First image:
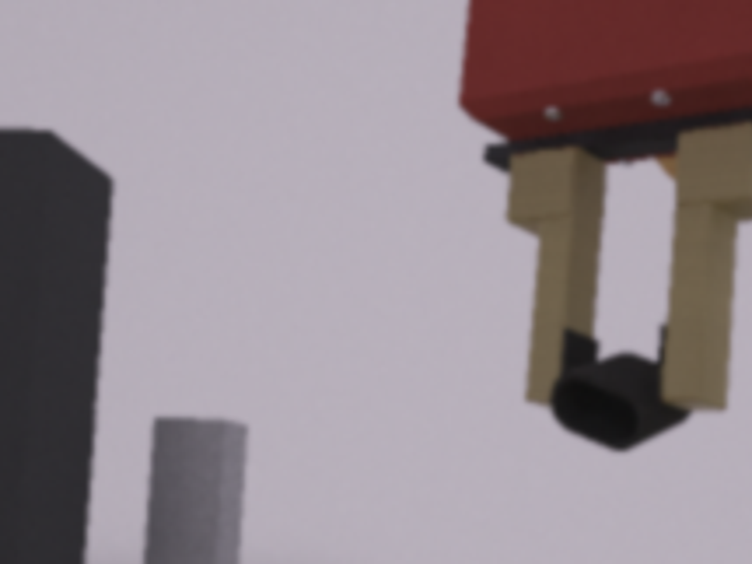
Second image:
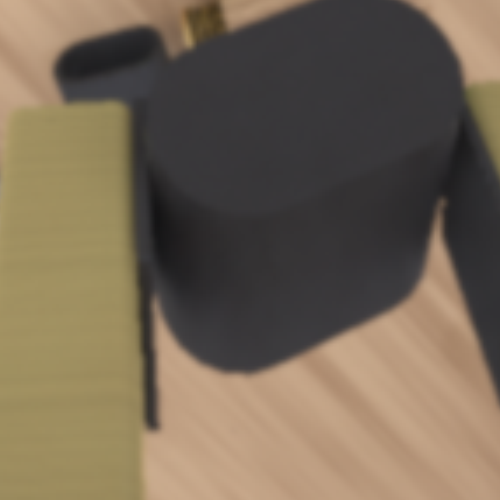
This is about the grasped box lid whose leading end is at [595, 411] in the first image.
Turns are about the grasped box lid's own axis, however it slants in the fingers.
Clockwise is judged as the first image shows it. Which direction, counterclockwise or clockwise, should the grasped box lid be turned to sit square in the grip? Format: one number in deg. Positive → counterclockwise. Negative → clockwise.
21

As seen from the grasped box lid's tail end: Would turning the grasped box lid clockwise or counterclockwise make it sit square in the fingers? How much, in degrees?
21° clockwise
